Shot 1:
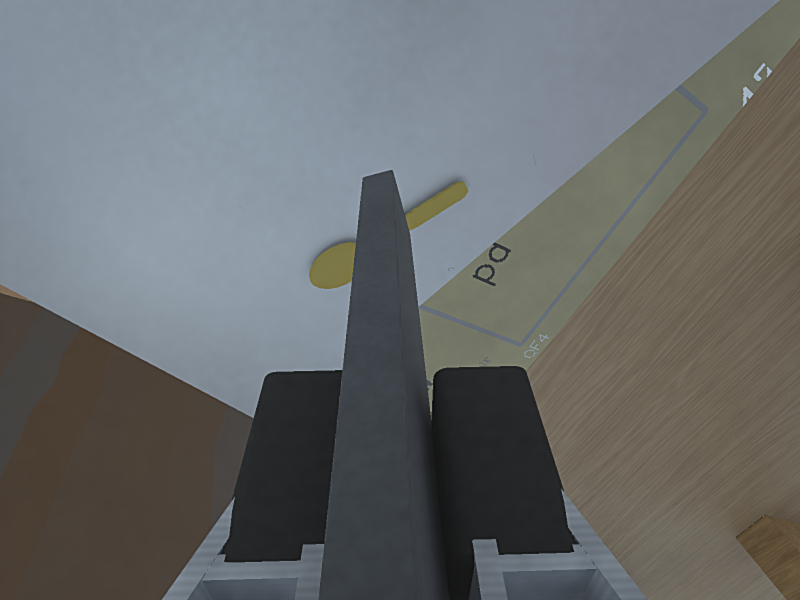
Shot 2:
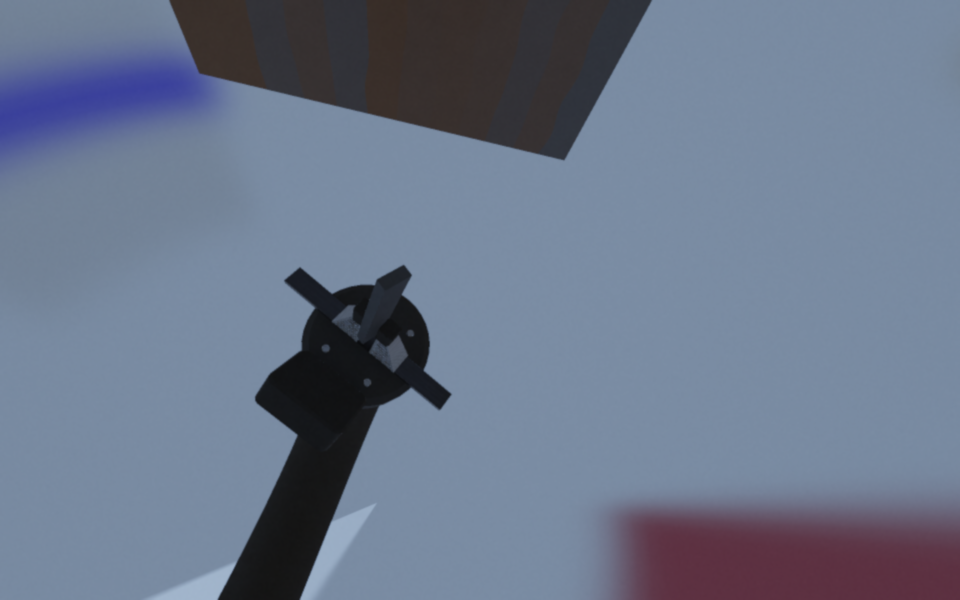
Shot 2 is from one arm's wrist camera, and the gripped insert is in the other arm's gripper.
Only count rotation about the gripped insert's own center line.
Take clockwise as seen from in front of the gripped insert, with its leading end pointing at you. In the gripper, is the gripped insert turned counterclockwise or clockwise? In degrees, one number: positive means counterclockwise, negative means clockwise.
-14

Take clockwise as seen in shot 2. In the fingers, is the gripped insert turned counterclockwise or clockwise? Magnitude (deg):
14° clockwise

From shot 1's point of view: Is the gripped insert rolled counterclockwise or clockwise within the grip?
Counterclockwise

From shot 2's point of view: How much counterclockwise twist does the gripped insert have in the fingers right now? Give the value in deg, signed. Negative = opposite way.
-14
